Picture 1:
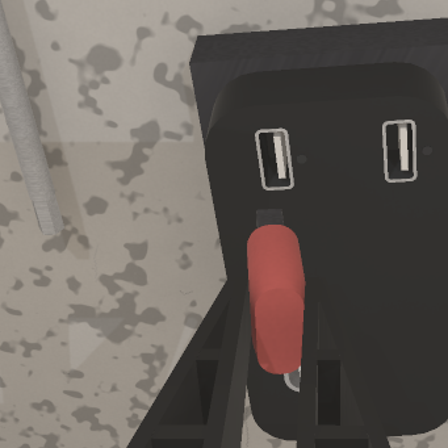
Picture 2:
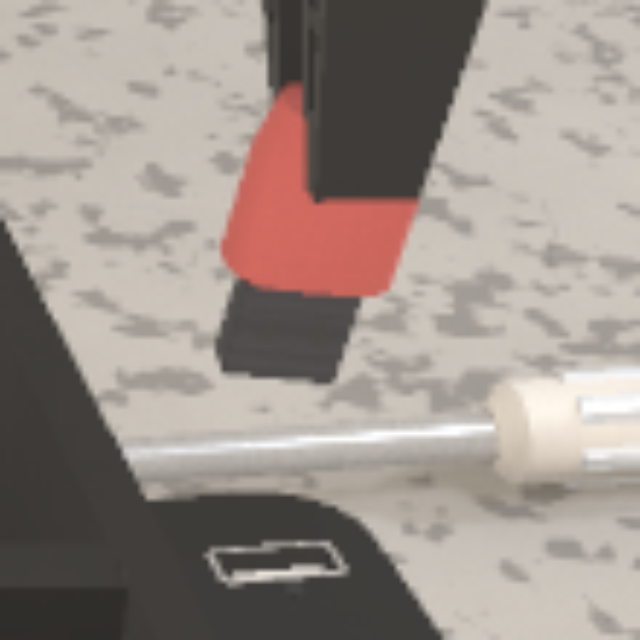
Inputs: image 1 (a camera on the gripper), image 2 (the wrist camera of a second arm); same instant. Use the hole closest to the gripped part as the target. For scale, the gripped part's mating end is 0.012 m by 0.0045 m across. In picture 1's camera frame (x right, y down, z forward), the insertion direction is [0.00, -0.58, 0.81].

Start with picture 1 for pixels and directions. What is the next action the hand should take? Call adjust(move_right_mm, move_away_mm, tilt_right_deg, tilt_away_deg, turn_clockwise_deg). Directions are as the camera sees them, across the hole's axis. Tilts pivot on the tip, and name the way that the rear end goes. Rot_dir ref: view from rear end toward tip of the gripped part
adjust(-0.7, -2.5, -5, 9, -4)
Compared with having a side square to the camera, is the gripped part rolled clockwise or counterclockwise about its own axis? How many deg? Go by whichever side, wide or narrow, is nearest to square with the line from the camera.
clockwise, 3.3°
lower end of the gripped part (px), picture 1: [270, 238]
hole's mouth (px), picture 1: [274, 160]
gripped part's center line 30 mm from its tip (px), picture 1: [280, 327]
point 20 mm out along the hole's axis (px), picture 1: [268, 215]
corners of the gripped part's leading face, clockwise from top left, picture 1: [256, 209], [281, 207], [283, 267], [259, 269]
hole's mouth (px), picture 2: [276, 562]
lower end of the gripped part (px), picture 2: [272, 367]
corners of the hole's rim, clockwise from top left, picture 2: [211, 553], [324, 544], [342, 570], [227, 580]
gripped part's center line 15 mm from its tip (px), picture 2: [311, 246]
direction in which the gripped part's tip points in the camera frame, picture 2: [-0.18, 0.88, 0.45]
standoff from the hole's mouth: 24 mm
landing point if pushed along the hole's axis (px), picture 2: [253, 565]
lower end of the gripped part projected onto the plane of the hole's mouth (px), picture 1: [277, 171]
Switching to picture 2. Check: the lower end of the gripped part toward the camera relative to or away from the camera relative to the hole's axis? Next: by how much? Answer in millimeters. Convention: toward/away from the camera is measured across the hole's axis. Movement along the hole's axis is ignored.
toward, 1 mm
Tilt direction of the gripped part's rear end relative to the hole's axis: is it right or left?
right
